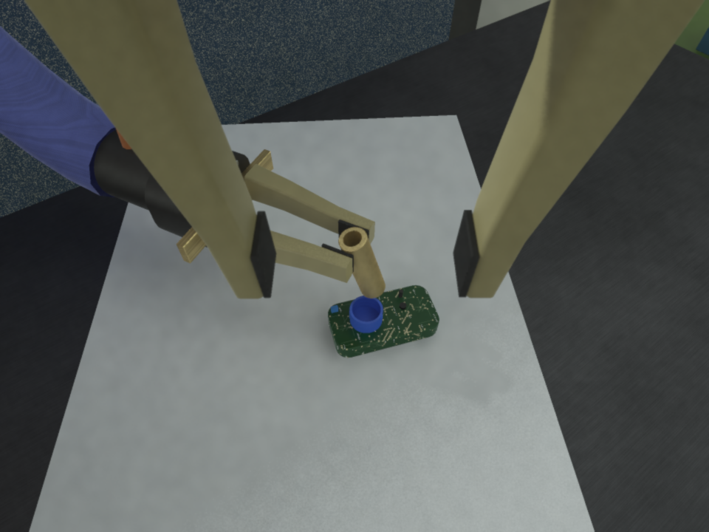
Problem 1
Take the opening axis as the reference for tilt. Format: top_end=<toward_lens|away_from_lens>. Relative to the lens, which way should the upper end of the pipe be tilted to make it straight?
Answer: top_end=away_from_lens
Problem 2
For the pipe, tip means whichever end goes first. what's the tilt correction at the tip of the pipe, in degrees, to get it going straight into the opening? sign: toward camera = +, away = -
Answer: +4.9°
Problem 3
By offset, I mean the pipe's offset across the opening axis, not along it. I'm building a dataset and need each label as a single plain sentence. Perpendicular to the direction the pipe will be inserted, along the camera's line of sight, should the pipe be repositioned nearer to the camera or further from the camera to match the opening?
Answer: It should be repositioned nearer to the camera.
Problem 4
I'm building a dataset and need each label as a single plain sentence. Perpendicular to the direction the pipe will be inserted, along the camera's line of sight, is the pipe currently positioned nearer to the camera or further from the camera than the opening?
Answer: It is positioned further from the camera.
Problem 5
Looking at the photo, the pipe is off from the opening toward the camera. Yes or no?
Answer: No
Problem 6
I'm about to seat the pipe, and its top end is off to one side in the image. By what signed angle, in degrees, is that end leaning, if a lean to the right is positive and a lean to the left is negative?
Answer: -13.7°
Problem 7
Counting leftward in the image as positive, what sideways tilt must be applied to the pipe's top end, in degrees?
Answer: -13.7°
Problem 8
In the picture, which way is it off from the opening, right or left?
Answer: right
